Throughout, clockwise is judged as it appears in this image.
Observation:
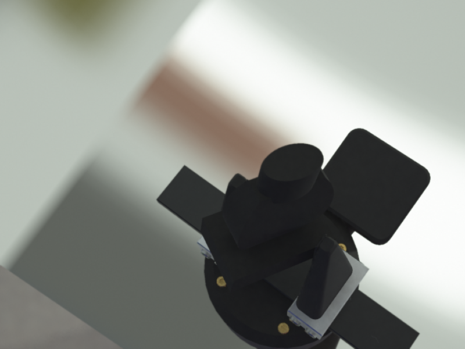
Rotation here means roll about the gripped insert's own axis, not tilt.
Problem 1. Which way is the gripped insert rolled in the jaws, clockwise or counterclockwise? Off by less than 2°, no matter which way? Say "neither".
Clockwise
